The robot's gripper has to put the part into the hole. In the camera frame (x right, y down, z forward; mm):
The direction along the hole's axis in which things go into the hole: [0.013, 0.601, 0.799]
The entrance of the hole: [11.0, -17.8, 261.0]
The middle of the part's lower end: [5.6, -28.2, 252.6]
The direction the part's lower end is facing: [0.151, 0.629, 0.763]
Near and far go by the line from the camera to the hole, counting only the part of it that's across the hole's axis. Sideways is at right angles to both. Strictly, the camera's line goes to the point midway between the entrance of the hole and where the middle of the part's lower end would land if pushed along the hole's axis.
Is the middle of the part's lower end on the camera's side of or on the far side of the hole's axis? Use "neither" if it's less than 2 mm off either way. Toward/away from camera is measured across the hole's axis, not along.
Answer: far side

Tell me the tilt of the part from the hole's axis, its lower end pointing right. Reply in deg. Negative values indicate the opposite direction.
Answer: +8.0

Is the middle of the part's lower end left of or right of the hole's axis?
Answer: left

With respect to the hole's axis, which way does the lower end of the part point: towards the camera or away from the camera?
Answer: towards
